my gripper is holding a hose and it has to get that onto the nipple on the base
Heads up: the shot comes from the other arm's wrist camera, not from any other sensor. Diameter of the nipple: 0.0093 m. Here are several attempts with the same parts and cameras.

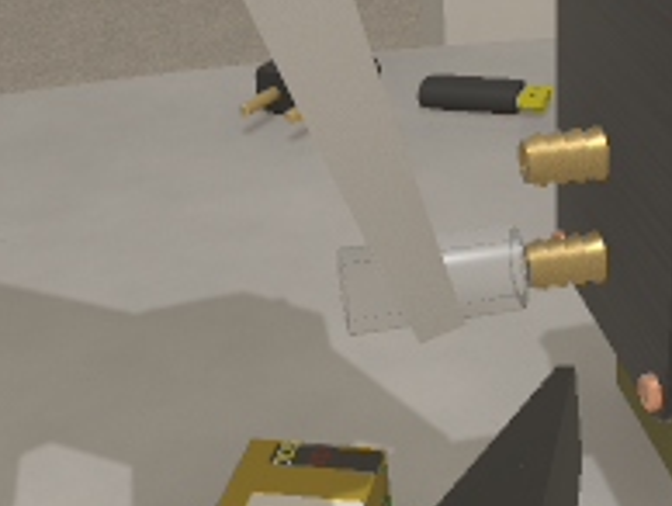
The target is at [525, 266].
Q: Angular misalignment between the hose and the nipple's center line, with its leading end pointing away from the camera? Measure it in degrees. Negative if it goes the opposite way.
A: 0
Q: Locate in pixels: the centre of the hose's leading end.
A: [518, 267]
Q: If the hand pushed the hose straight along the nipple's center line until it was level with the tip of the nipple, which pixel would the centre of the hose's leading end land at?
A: [525, 266]

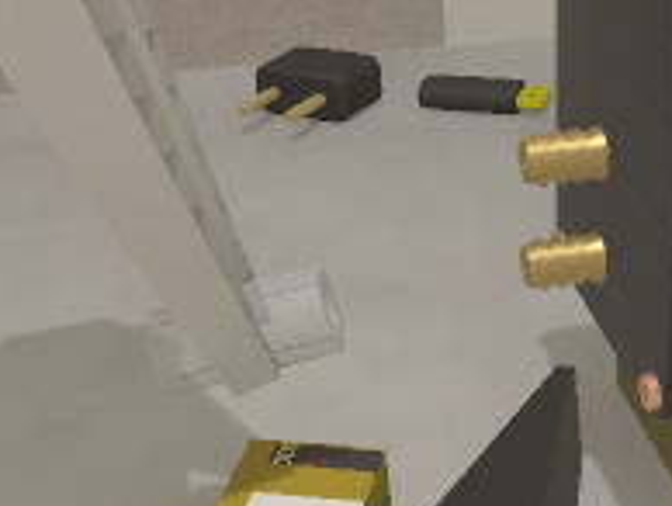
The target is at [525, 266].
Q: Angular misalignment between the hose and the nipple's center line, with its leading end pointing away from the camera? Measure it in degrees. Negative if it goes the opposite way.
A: -14
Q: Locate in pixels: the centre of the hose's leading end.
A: [331, 308]
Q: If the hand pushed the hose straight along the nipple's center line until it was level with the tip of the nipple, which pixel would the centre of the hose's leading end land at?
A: [530, 279]

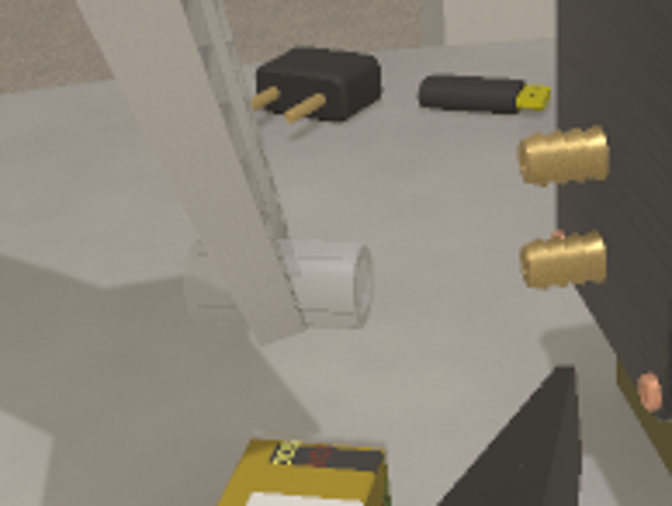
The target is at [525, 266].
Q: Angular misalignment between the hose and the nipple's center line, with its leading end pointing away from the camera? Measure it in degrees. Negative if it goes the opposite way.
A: -19
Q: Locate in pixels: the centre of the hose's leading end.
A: [363, 285]
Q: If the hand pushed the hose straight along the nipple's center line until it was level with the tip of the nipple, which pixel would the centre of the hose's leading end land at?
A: [519, 263]

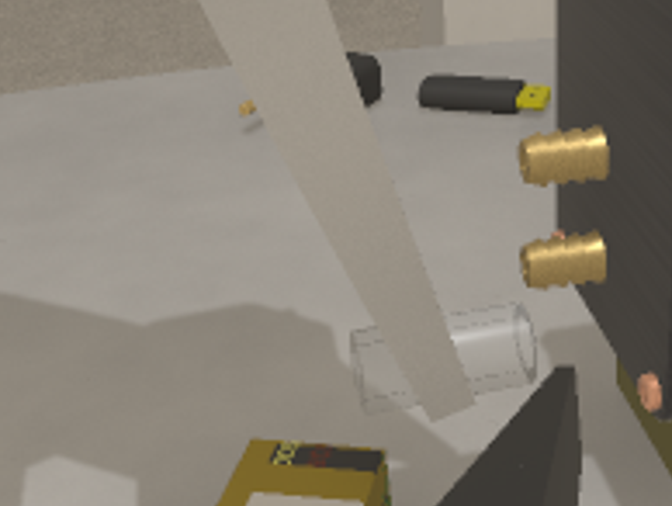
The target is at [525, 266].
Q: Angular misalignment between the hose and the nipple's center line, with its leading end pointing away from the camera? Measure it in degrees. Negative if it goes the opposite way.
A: 2
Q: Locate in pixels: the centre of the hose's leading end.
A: [525, 342]
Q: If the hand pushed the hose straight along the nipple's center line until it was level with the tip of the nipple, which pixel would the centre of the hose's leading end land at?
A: [527, 342]

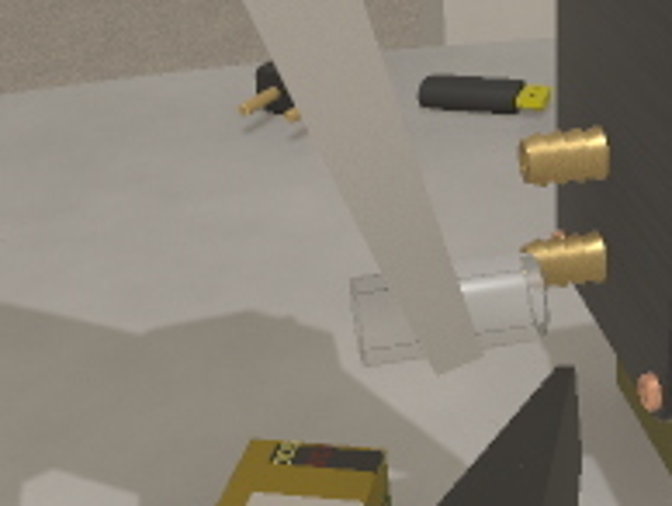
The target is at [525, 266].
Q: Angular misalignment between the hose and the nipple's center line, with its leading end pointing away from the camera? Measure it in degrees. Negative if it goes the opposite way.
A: 0
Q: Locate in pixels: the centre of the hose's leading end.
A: [537, 296]
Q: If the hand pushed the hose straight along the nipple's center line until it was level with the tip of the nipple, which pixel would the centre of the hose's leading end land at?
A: [537, 296]

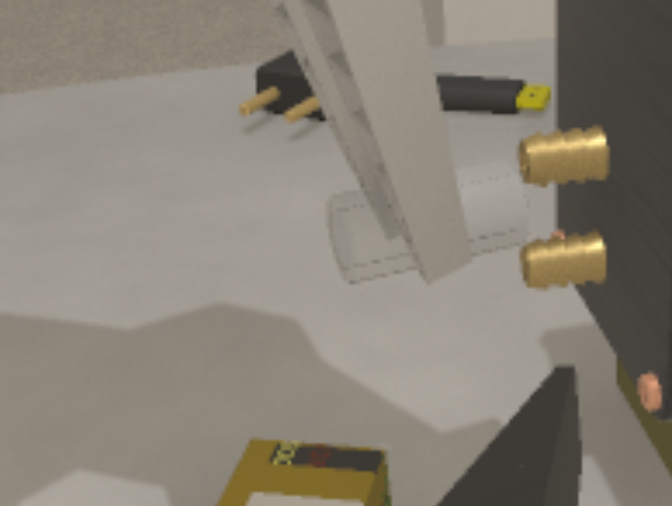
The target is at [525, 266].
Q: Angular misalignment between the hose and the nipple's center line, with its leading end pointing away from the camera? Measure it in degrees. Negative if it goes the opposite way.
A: 10
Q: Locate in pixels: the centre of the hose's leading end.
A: [510, 203]
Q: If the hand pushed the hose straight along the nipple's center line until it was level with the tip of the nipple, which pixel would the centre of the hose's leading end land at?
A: [519, 202]

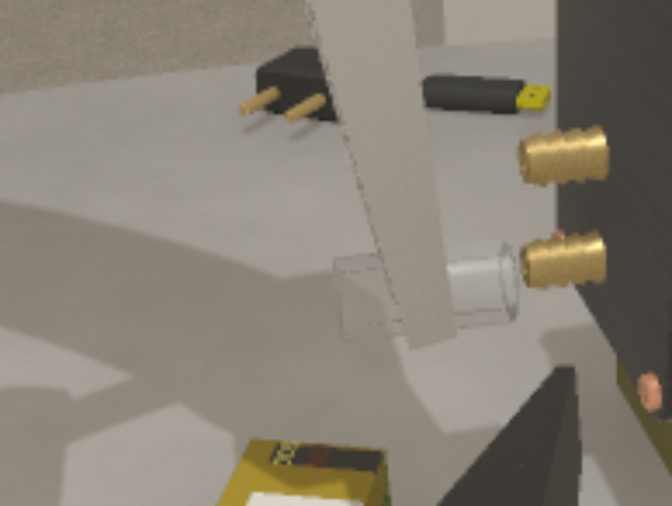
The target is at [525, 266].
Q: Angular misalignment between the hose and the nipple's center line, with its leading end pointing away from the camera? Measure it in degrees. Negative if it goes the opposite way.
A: 1
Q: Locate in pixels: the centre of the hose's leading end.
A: [508, 281]
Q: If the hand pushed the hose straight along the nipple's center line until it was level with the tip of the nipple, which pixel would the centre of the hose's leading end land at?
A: [519, 279]

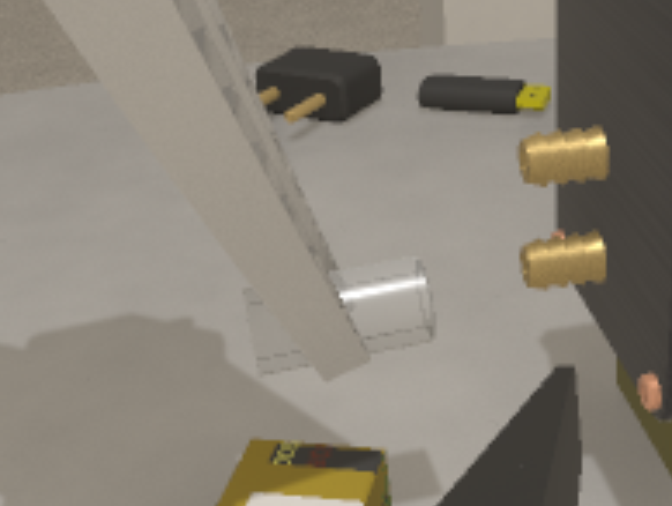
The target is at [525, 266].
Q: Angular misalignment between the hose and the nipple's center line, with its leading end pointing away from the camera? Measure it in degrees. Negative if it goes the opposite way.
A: 1
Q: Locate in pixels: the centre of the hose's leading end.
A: [425, 298]
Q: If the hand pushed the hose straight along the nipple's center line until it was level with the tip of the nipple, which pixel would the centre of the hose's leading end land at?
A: [525, 284]
